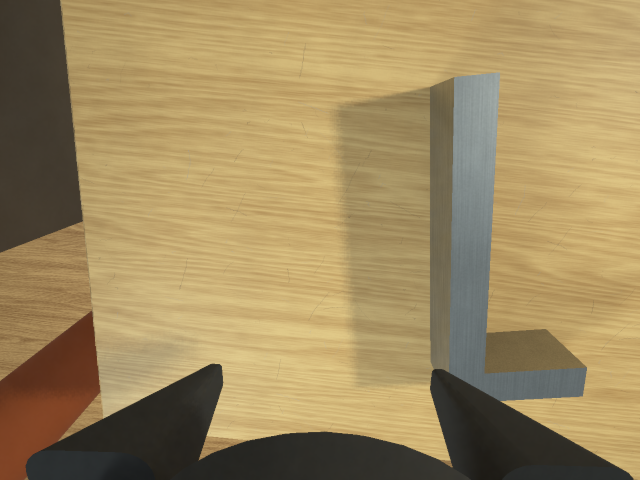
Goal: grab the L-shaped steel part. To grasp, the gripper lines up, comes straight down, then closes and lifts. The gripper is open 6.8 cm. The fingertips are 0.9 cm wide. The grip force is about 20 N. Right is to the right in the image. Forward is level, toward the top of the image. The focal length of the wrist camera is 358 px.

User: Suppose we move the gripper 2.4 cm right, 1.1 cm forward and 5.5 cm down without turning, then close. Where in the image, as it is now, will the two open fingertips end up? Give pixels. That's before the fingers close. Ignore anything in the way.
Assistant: (306, 278) and (454, 281)

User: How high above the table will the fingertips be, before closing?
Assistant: 2.3 cm

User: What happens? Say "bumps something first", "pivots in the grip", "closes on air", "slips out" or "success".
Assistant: bumps something first
